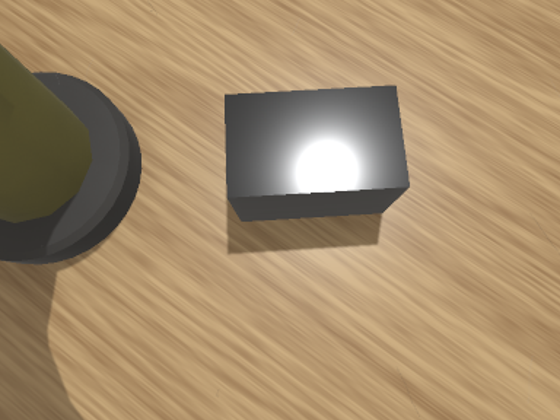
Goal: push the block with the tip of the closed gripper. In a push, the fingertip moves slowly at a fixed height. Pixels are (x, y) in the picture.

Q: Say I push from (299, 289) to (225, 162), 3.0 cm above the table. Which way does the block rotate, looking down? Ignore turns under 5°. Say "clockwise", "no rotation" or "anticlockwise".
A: clockwise

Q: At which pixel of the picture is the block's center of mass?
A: (311, 160)

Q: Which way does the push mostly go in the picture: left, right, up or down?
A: up
